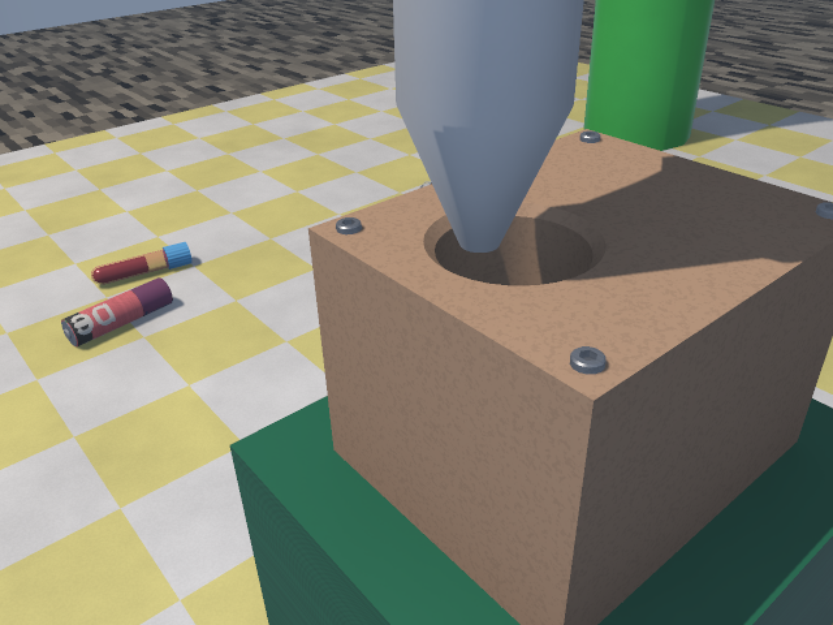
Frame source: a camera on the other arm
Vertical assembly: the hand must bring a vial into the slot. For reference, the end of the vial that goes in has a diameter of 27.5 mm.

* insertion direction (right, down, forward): [0.03, 0.84, 0.54]
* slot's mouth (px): (513, 239)
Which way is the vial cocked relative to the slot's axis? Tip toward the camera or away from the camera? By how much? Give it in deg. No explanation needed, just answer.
1° toward
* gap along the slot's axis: 1.3 mm
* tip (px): (479, 243)
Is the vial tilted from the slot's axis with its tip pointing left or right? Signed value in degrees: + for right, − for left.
0
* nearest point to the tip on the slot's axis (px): (513, 233)
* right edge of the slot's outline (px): (593, 241)
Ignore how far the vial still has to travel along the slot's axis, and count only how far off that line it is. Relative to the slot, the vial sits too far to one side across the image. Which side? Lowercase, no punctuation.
left
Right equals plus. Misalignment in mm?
-5.9 mm
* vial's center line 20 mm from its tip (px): (483, 130)
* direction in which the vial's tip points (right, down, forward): [0.02, 0.86, 0.51]
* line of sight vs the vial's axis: 64°
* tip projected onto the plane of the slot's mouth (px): (479, 250)
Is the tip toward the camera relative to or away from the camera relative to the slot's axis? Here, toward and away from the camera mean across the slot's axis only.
toward
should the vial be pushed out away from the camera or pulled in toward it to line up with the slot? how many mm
pushed out away from the camera, 4.5 mm
